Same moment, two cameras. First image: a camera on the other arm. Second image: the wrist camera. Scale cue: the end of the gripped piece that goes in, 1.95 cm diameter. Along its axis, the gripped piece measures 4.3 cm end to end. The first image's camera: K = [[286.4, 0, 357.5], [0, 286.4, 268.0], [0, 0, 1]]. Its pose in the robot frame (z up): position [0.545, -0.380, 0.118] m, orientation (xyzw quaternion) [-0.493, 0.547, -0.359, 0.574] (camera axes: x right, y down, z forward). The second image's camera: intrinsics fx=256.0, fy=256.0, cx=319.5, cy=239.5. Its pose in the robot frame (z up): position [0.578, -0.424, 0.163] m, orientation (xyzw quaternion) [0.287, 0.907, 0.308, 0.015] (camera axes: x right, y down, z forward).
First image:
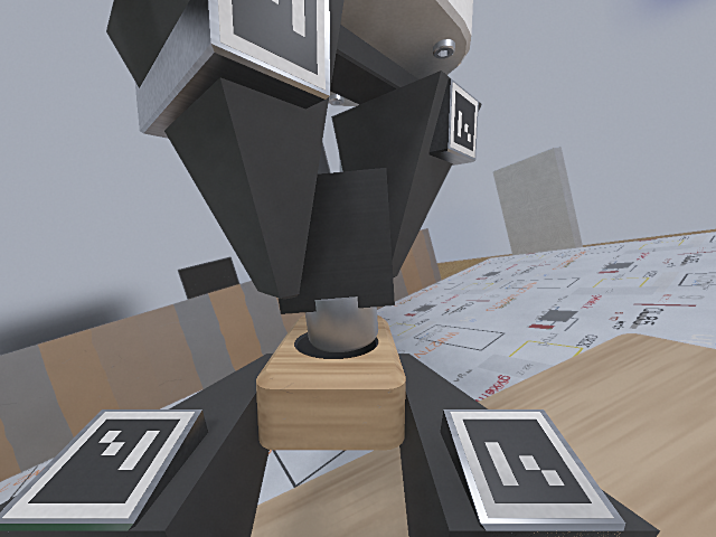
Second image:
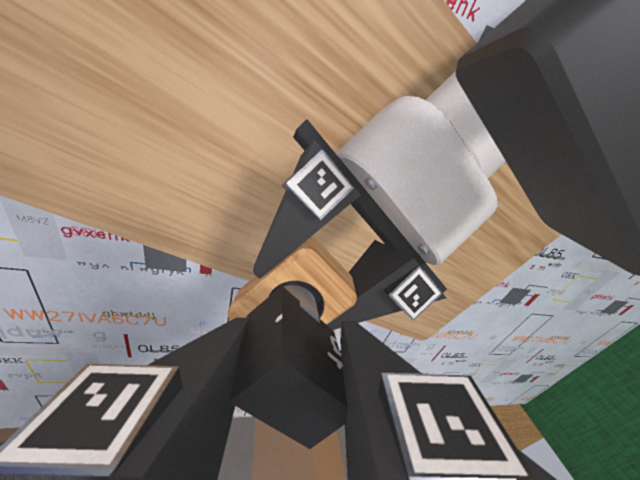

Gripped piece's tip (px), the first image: [343, 335]
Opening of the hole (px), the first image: [336, 340]
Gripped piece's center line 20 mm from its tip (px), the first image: [336, 265]
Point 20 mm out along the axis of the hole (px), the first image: [336, 269]
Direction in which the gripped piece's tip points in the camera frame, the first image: [0.09, 0.97, 0.24]
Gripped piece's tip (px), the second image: [291, 305]
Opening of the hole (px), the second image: [295, 305]
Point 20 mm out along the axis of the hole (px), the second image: [290, 342]
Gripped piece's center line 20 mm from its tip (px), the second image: [293, 342]
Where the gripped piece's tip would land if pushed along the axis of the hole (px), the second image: [291, 303]
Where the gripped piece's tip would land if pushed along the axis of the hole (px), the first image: [343, 340]
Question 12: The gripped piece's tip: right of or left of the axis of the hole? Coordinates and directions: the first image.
Right
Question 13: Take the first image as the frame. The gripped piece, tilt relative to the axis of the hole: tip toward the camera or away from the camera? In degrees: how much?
6.1 degrees away
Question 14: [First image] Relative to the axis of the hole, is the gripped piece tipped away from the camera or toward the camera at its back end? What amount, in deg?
6.1 degrees toward
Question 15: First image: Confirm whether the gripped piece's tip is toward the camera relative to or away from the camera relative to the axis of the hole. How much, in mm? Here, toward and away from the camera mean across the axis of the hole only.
0.4 mm away
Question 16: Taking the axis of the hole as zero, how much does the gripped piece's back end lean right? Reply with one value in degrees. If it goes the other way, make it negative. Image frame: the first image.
-5.5
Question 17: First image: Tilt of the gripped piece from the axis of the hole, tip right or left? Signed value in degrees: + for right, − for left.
5.5
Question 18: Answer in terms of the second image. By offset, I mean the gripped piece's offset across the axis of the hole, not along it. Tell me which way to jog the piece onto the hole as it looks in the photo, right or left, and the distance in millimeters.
Right, 1.8 millimeters
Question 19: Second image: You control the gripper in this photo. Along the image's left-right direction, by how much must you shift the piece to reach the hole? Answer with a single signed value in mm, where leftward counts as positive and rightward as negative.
-1.8 mm
